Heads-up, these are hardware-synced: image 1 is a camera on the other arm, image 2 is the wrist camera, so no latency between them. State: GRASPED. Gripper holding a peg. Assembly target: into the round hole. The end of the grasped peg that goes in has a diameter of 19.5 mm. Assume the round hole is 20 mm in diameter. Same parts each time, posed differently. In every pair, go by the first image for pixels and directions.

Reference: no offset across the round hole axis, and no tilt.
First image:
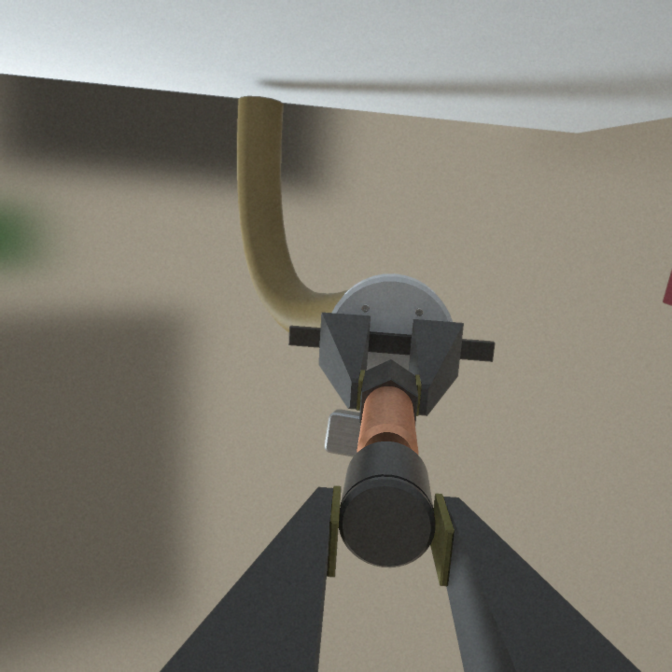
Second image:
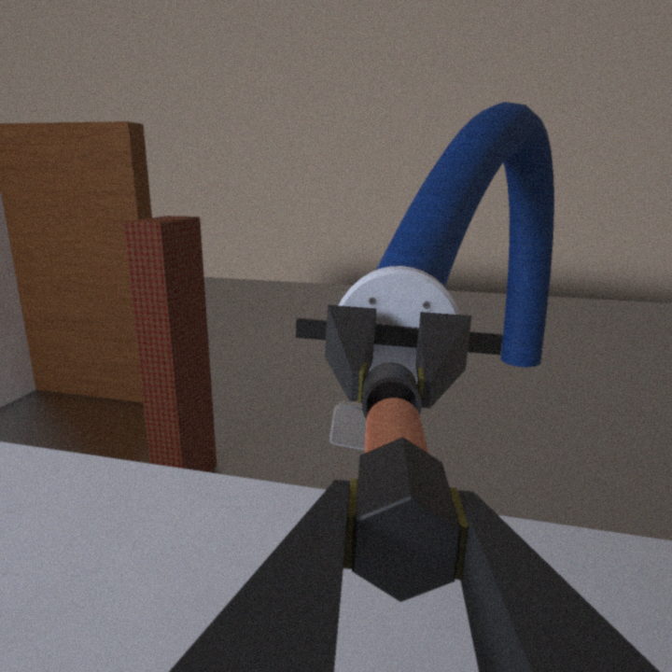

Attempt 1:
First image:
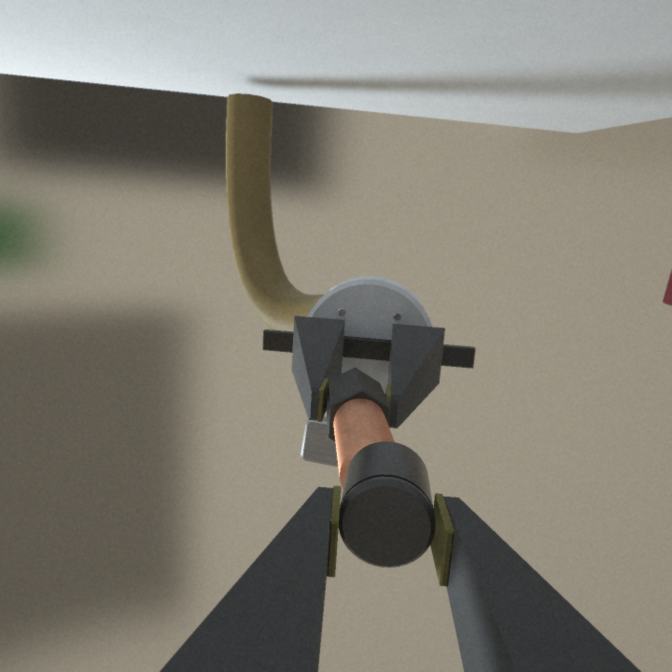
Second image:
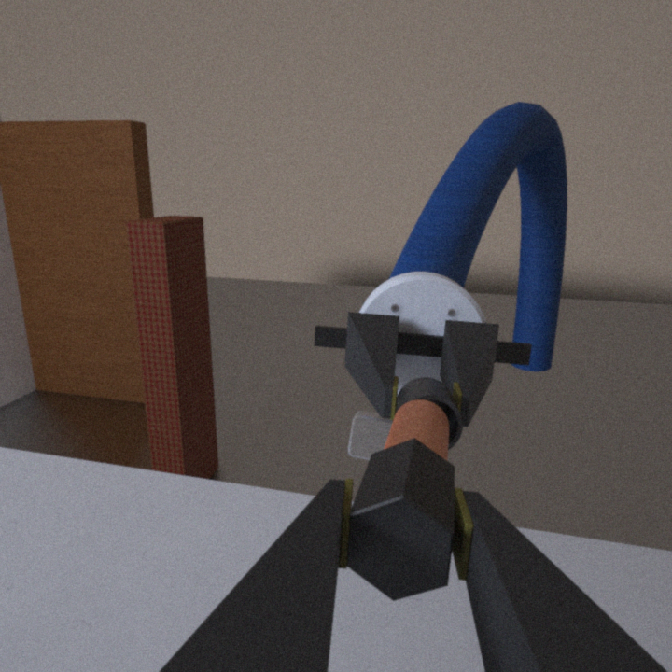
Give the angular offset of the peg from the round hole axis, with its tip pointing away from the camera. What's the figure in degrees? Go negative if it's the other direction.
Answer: 1
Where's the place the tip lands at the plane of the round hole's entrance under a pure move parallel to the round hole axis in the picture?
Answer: (372, 484)

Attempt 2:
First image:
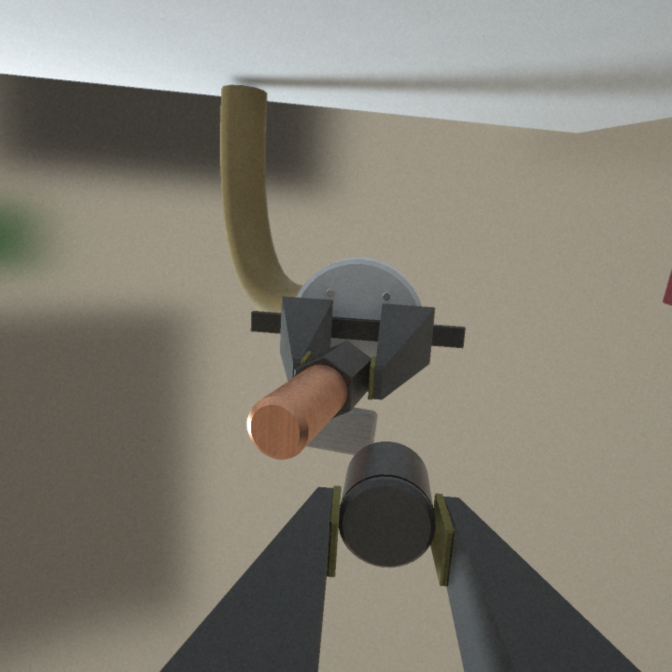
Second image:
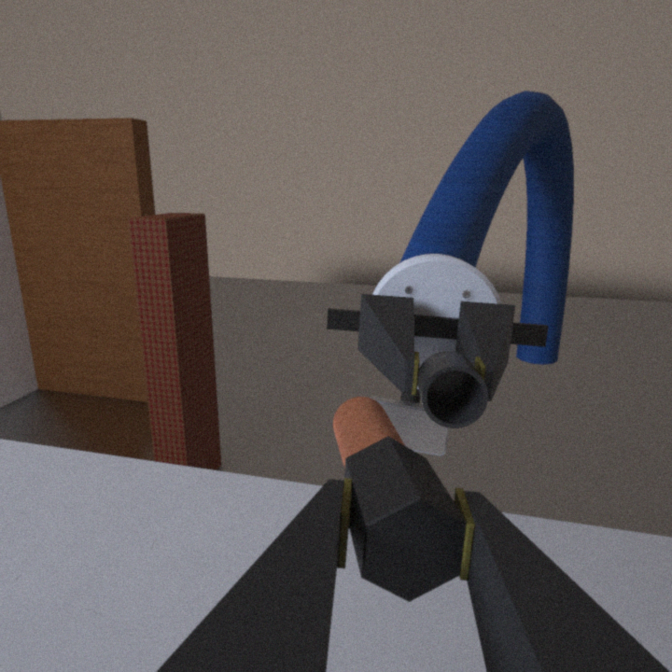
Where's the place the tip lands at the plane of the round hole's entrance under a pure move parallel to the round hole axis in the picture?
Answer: (272, 434)

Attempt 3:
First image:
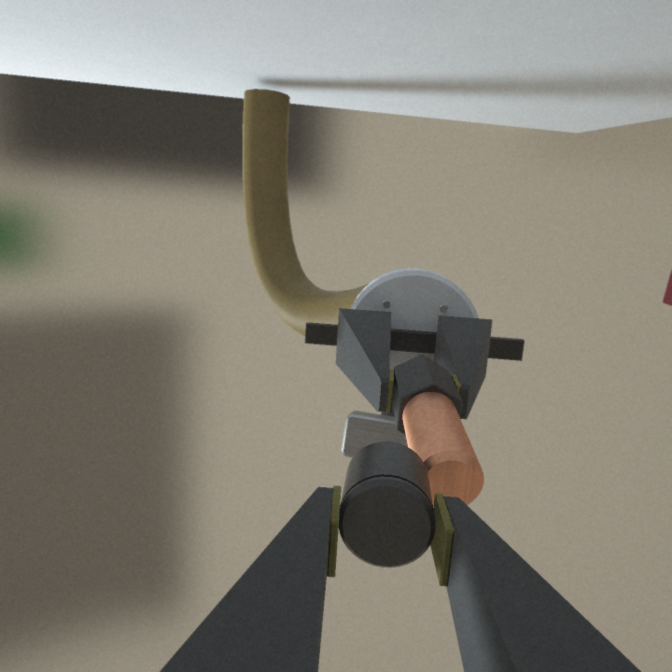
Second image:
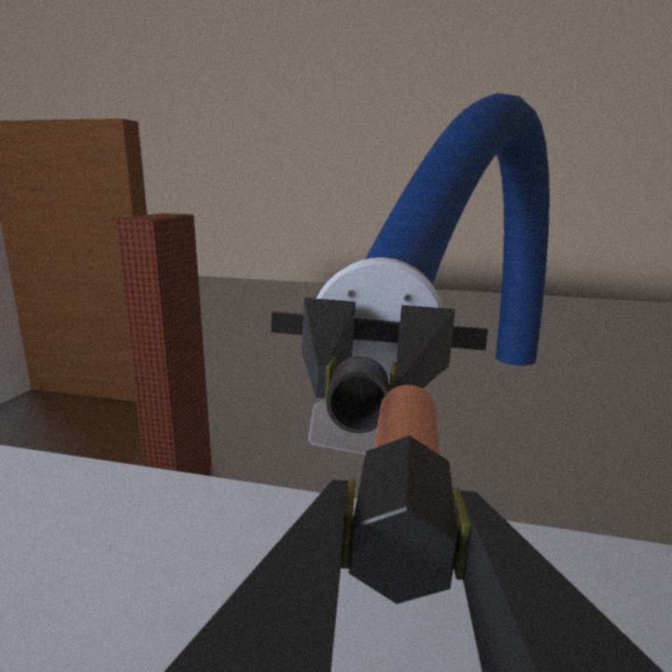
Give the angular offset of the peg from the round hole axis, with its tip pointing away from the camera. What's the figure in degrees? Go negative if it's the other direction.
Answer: 7
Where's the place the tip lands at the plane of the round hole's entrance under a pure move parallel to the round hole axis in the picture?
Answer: (451, 486)

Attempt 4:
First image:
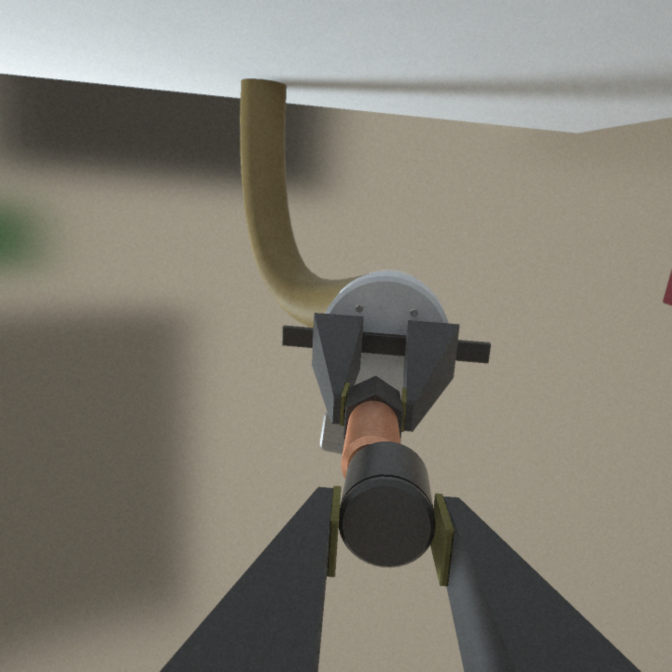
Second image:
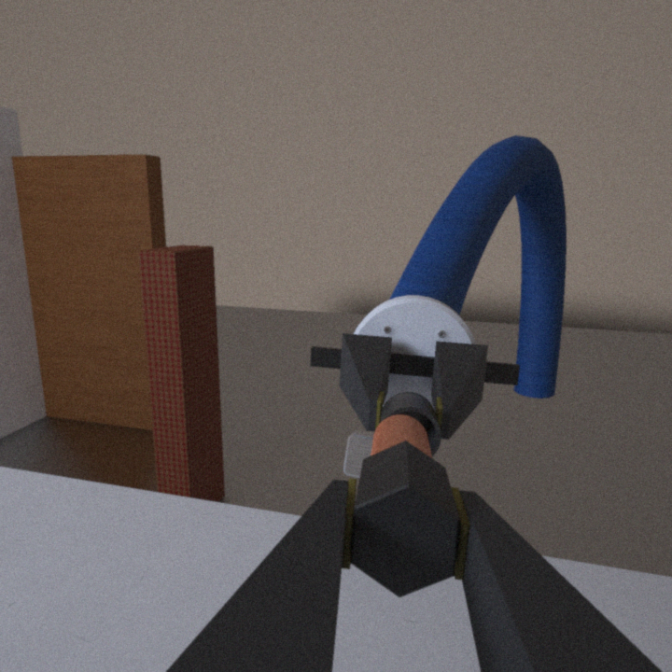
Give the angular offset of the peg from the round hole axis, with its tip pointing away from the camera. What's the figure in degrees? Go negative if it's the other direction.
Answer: -3
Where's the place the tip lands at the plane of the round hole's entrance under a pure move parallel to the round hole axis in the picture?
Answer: (370, 487)
